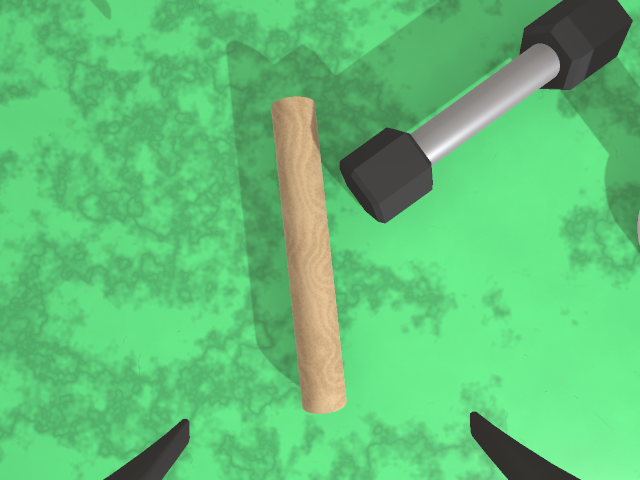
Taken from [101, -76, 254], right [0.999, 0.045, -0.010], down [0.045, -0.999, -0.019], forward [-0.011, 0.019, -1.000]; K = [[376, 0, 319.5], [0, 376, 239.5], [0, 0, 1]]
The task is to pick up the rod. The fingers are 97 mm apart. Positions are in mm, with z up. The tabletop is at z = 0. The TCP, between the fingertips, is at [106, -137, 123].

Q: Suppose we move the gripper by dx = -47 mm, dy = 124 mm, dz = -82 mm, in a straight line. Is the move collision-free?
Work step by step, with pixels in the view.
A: Path of the gripper's tip: [329, 426] to [255, 135]
Height above the table: 123 mm to 41 mm
Nothing is in the way.
Answer: Yes.

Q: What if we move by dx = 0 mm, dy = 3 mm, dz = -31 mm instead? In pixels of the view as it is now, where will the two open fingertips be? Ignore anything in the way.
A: [215, 387] and [442, 381]
